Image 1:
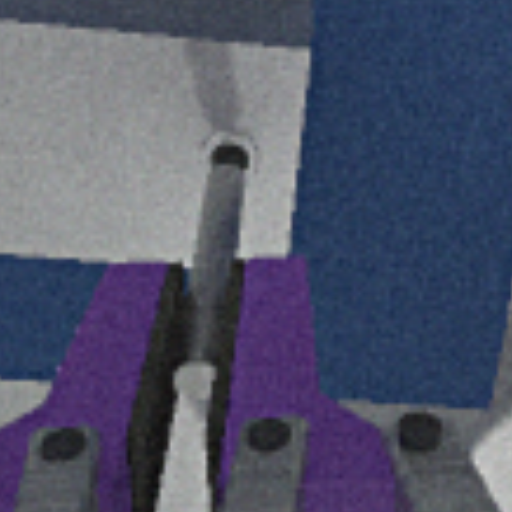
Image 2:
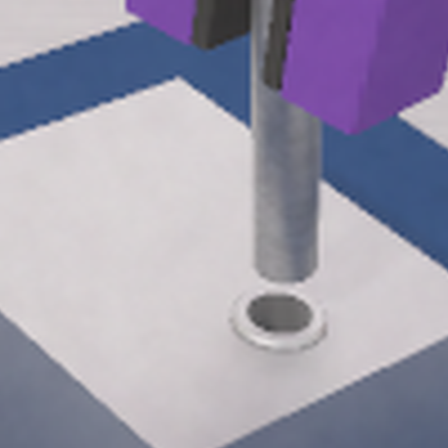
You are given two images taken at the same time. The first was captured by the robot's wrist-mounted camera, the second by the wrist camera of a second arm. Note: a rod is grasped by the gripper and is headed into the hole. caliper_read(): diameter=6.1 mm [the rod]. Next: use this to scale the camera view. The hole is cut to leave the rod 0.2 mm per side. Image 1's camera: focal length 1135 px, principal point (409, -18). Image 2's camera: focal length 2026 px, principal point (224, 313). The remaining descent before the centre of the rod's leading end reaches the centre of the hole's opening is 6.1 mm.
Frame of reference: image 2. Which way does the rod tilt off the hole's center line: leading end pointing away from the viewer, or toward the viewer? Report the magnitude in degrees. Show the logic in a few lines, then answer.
If it were straight, the rod would be seen about 54° from end-on
It's seen about 48° from end-on
Its back end leans 54 - 48 = 6° toward the viewer, so its leading end points away from the viewer
So: 6 deg away
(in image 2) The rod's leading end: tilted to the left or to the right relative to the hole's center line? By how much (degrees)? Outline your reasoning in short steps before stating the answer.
Leading end at (285, 262)
10 mm back along its center line: (286, 180)
If it were straight, that would be at (296, 174)
The difference has a component of 9.9 px to the left
At about 11.04 px/mm, that's 9.9 / 11.04 = 0.9 mm
Its back end leans asin(0.9 / 10) = 5° that way, so its leading end points to the right
So: 5 deg right
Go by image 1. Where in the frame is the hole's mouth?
(229, 160)
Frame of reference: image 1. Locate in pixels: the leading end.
(226, 180)
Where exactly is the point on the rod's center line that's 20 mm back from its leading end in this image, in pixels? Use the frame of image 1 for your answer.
(213, 271)
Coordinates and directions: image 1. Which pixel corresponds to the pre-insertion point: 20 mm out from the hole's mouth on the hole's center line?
(217, 230)
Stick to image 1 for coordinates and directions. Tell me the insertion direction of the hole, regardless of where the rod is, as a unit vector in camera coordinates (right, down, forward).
[-0.07, -0.35, 0.94]
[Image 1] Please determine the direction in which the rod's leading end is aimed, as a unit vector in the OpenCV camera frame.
[-0.05, -0.47, 0.88]
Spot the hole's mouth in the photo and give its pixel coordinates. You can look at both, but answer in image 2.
(279, 313)
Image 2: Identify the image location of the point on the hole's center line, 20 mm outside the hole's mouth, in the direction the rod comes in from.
(301, 137)
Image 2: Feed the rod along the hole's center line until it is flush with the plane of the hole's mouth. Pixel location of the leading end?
(279, 313)
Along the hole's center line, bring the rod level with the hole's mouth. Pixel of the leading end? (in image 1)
(229, 160)
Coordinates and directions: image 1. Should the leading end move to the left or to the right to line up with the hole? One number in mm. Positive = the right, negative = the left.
0.0
